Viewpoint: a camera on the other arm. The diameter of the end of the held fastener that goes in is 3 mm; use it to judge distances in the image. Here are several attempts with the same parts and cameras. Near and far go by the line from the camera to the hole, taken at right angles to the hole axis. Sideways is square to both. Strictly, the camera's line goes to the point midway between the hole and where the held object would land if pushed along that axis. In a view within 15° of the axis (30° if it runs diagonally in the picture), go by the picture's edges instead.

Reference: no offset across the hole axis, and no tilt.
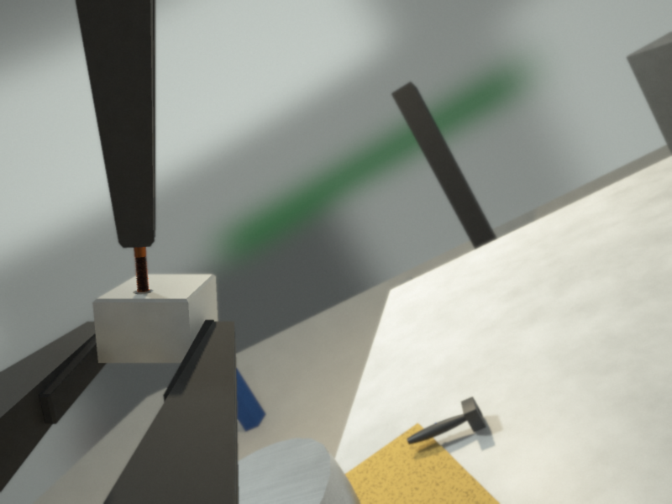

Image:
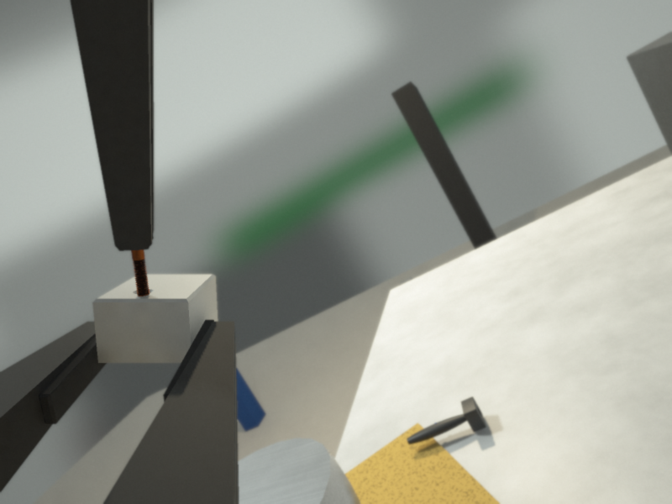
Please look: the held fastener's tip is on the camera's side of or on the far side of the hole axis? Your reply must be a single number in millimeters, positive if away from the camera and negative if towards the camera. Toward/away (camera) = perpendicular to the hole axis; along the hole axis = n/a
-4.2
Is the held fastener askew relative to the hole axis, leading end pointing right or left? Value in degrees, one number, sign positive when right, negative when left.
3
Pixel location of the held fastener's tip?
x=143, y=294
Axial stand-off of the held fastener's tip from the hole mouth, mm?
0.2 mm

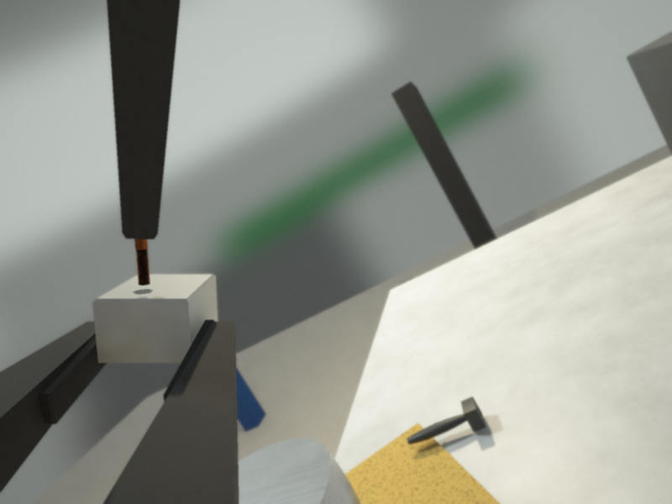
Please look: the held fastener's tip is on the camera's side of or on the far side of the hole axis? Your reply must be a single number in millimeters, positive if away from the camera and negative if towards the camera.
-1.8
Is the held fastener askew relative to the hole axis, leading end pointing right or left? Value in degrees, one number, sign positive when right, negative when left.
0
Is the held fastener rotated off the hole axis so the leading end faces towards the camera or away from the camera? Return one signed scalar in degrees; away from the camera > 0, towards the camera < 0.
0
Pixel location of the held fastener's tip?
x=144, y=284
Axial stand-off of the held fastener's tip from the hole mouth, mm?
2.3 mm

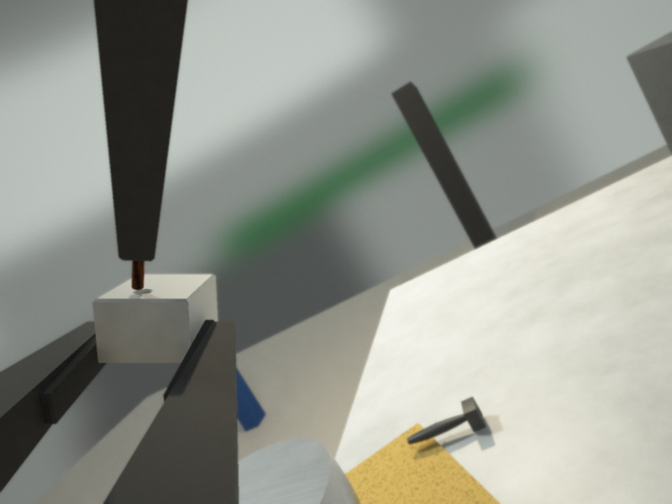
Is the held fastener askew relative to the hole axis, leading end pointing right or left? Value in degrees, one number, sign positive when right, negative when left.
-5
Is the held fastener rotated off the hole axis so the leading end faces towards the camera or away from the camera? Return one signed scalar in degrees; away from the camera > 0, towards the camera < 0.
19
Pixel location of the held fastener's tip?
x=137, y=287
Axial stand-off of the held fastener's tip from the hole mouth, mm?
1.2 mm

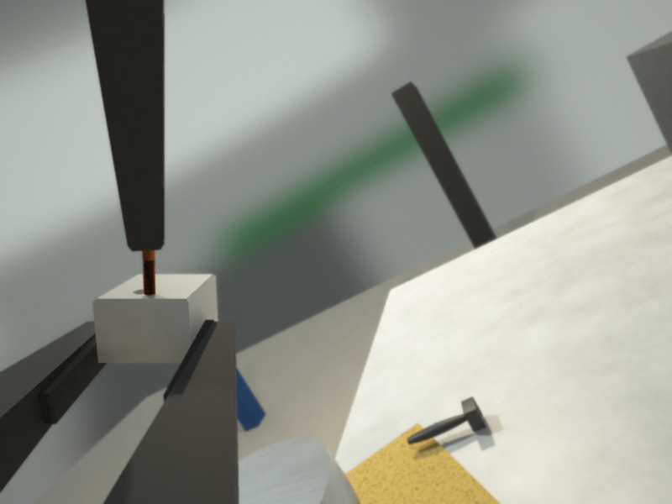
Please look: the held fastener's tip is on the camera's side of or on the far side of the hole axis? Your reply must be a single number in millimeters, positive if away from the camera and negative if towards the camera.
-3.7
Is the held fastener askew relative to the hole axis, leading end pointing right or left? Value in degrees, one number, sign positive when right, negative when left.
-2
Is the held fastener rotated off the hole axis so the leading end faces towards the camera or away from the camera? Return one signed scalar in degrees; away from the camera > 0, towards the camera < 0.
7
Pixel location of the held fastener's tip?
x=149, y=293
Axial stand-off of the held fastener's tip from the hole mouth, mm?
0.3 mm
